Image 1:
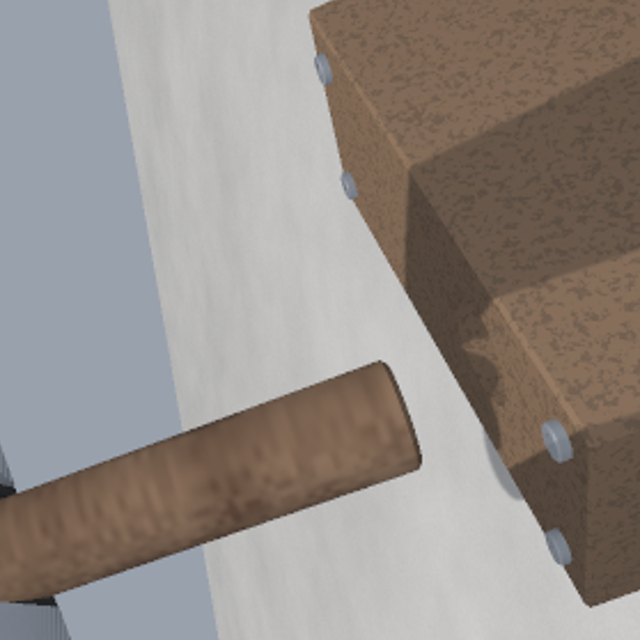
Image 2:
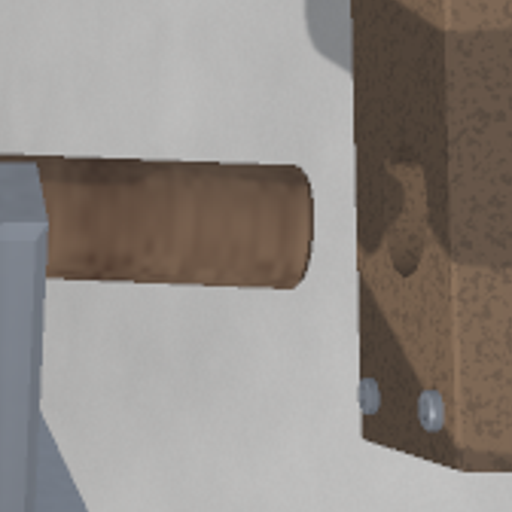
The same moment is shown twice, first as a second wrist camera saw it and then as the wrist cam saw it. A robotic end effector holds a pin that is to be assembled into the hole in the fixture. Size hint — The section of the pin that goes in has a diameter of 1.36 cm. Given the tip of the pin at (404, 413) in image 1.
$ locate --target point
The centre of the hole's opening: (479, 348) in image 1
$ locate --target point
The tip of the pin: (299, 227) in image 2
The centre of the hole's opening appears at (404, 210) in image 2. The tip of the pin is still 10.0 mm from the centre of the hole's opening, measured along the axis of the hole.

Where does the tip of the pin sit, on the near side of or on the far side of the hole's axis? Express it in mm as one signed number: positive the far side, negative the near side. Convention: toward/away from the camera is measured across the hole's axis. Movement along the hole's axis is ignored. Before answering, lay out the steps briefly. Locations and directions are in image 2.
Image 2: leading end at (299, 227), hole at (404, 210)
Image 1: leading end at (404, 413), hole at (479, 348)
Let g be the gap along the axis, d the offset away from image 2's camera, and s the offset downward in image 2
s ≈ 1.7 mm
In image 2 it looks 10.7 mm out along the axis: 0.95 g + 0.31 d = 10.7
In image 1 it looks 3.8 mm across the axis (down is positive): 0.59 d + 0.8 s = 3.8
Solving: g = 9.9 mm, d = 4.1 mm
Answer: 4.1

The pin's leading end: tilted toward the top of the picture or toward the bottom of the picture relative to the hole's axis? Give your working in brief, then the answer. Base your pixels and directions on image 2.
Leading end at (299, 227)
20 mm back along its center line: (114, 220)
If it were straight, that would be at (115, 229)
The difference has a component of 9.4 px toward the top of the picture
At about 9.09 px/mm, that's 9.4 / 9.09 = 1.0 mm
Its rear end leans asin(1.0 / 20) = 3° that way, so its leading end points toward the bottom of the picture
Answer: Down
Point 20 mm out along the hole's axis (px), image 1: (311, 415)
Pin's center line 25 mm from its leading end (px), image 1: (203, 484)
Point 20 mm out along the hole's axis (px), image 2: (214, 212)
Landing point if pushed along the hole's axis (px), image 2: (392, 226)
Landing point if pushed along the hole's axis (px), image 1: (486, 380)

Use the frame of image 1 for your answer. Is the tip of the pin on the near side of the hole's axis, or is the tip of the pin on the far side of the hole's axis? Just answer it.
Far side

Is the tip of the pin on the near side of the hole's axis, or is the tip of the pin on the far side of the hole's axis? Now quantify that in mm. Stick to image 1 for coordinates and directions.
2.3 mm to the far side

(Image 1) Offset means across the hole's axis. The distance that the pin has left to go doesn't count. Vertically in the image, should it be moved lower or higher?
Higher

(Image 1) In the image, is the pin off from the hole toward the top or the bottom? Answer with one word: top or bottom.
bottom
